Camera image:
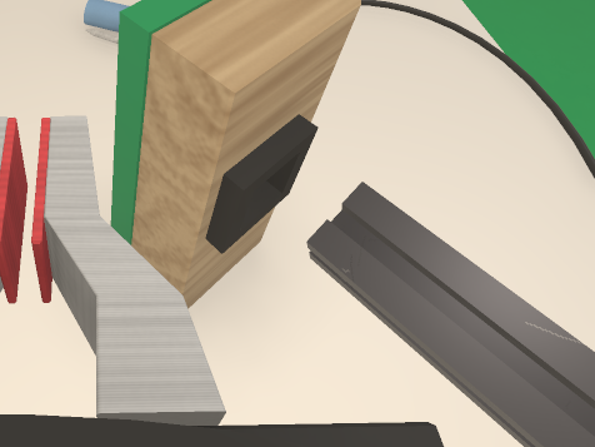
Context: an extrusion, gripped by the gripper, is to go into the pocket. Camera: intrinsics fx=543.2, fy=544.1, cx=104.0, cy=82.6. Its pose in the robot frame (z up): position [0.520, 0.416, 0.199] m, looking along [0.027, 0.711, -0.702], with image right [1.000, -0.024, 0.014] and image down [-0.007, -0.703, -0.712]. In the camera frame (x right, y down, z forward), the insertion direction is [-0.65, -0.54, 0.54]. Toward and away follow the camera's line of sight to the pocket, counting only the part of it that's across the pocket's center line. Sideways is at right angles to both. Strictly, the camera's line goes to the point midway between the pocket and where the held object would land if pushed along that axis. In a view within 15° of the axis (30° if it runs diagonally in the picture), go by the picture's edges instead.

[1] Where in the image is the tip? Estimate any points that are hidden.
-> (334, 221)
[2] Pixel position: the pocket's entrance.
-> (269, 192)
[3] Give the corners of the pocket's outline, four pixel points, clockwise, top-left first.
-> (253, 191), (300, 151), (282, 193), (239, 232)
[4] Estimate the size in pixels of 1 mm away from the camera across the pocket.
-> 0.8
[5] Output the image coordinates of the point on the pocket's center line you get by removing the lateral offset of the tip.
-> (325, 237)
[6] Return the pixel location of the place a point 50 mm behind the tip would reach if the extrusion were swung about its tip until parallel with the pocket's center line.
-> (548, 387)
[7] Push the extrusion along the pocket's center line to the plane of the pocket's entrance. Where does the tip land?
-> (276, 176)
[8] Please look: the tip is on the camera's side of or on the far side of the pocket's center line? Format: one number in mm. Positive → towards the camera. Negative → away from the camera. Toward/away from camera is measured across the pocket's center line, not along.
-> 5.9
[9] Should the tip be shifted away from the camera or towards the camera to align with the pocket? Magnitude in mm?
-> away, 5.9 mm
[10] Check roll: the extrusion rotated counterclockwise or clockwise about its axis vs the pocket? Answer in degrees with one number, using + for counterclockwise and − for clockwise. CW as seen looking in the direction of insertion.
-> 26
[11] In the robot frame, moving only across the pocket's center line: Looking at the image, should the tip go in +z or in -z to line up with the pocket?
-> -z
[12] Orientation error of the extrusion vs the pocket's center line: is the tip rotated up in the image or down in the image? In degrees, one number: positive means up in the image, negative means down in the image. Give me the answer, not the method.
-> 1
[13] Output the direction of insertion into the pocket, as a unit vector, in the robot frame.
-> [-0.63, 0.78, 0.00]
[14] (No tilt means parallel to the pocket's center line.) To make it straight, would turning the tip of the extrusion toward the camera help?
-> Yes
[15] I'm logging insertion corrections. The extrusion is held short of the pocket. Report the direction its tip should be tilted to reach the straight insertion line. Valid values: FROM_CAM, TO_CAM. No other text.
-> TO_CAM
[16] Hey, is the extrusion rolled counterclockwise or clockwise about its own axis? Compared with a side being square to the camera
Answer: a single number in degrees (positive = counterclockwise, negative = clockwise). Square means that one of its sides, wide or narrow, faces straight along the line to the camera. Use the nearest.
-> -11
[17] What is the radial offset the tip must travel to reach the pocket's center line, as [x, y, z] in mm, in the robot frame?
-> [-0.2, -0.2, -7.5]
